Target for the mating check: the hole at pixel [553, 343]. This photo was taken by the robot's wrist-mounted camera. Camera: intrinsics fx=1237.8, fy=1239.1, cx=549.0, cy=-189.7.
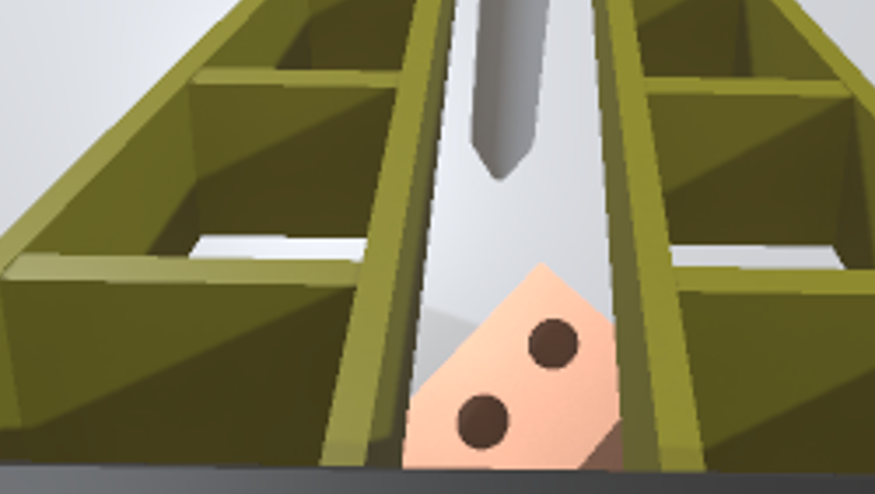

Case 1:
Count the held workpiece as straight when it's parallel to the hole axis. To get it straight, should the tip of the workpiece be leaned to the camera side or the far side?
Lean it 8° to the far side.

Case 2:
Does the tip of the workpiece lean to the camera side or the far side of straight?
It leans to the camera side, by 8°.

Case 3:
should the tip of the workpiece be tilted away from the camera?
yes

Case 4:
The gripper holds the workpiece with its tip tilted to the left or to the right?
The tip is tilted to the left.

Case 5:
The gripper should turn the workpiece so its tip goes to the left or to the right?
So the tip goes to the right.

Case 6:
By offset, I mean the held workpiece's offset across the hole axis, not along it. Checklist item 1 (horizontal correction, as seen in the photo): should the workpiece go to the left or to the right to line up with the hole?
Right

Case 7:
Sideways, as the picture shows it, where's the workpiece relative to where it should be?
Too far left

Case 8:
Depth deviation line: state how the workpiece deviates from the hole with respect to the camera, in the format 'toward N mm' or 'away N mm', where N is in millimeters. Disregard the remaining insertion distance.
toward 6.8 mm
